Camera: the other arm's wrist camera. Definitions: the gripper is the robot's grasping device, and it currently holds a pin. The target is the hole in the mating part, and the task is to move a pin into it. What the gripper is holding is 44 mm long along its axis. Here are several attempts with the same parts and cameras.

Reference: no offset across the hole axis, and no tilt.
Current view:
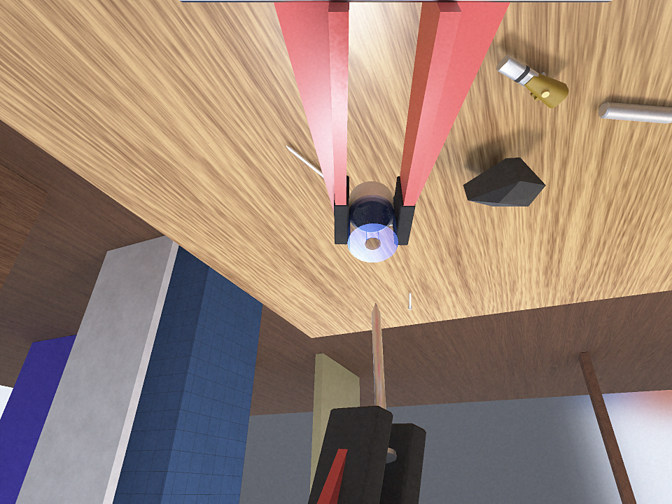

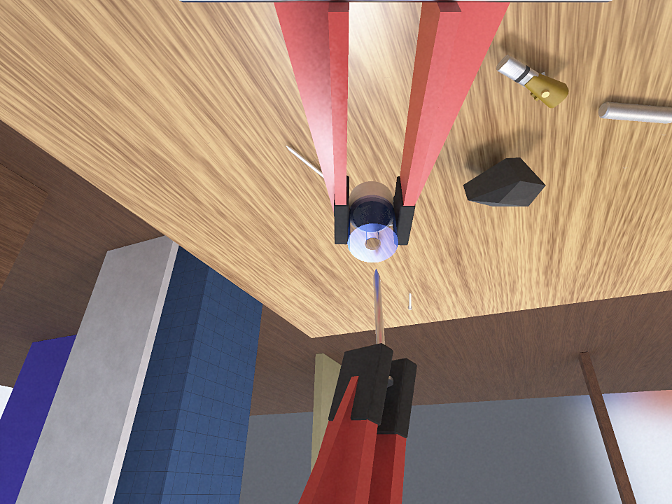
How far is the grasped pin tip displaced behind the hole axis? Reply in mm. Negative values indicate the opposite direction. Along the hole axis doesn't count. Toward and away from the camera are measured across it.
9

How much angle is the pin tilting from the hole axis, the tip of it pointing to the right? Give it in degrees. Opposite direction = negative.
0

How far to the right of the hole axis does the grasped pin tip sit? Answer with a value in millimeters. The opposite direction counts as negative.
1
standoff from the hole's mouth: 3 mm

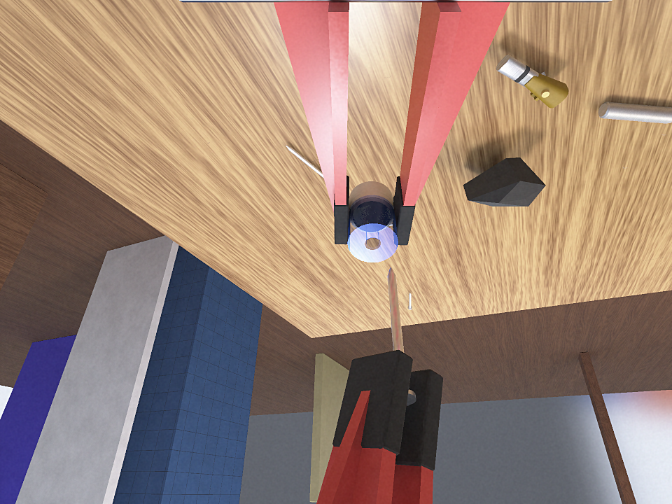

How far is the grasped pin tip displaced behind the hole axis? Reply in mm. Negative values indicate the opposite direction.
-4

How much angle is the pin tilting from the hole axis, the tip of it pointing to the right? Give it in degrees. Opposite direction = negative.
0

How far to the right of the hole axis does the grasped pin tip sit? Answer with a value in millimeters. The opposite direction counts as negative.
5
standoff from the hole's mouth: 17 mm

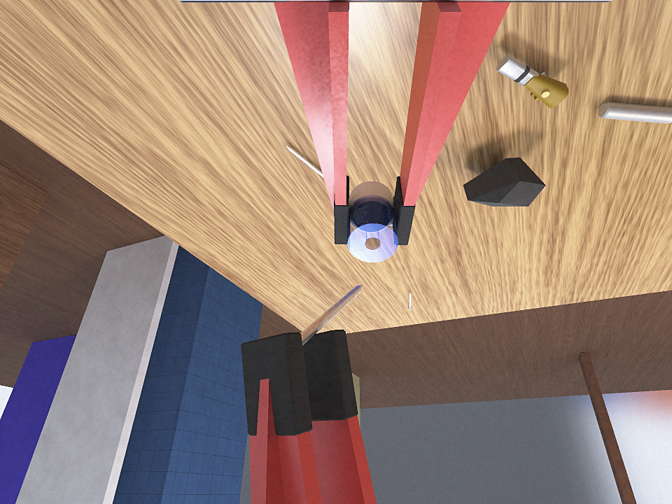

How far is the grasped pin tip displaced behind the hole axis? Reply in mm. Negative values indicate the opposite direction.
4

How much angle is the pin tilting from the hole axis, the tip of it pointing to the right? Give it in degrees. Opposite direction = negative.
23

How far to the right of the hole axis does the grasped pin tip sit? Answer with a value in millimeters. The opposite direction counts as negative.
-4
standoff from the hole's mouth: 16 mm

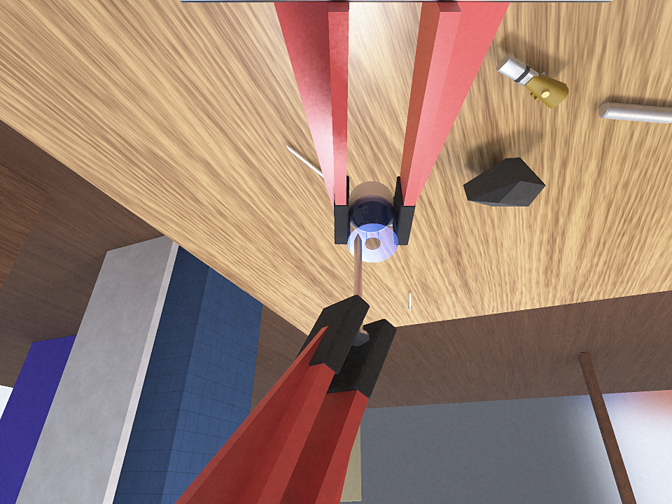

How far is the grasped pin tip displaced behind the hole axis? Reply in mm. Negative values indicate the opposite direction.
-5

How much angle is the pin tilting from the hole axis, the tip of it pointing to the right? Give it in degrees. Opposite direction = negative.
0

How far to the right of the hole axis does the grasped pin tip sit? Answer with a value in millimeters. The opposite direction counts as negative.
-5
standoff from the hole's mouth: 1 mm

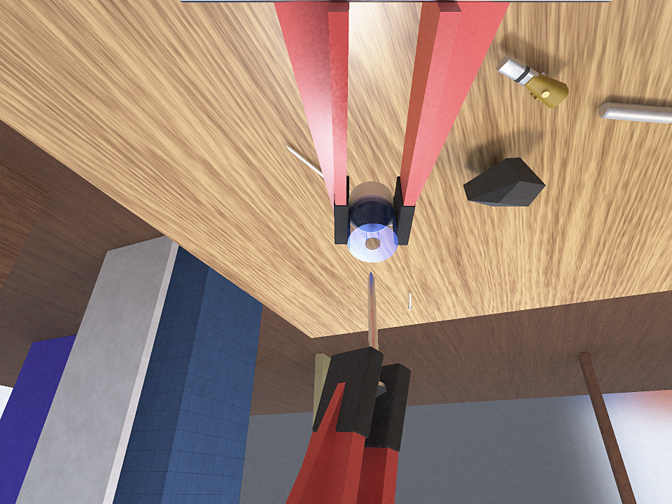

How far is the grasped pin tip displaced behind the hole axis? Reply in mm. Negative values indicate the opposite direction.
4

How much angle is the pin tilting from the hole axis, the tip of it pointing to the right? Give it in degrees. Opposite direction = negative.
0

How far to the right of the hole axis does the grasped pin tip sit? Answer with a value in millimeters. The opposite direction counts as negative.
-1
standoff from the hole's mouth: 10 mm

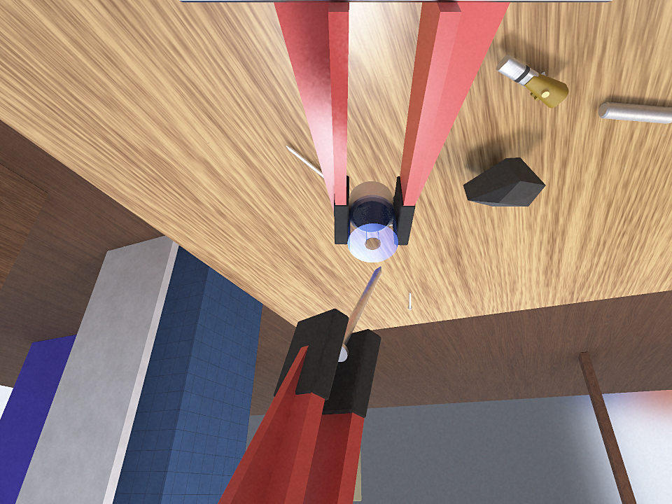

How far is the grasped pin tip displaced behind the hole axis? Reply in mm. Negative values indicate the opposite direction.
3

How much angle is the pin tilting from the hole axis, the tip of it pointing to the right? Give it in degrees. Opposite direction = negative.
16

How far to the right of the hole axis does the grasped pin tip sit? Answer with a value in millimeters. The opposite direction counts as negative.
2
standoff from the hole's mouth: 9 mm

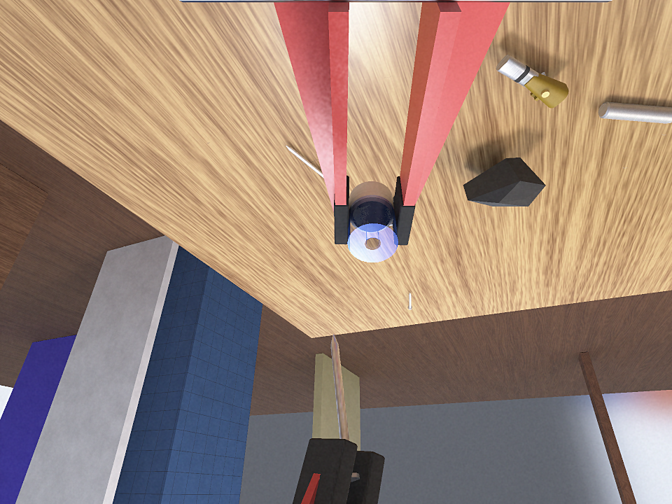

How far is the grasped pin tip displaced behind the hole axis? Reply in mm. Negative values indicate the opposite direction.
20

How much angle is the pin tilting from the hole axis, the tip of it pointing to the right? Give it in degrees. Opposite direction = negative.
-8

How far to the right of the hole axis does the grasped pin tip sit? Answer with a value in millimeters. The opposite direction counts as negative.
-13
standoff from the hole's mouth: 24 mm
